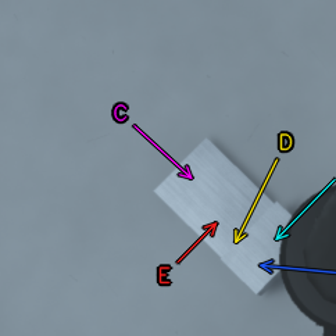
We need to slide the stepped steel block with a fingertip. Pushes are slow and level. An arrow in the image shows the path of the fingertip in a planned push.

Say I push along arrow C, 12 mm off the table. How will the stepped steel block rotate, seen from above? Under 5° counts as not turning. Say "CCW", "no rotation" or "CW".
no rotation
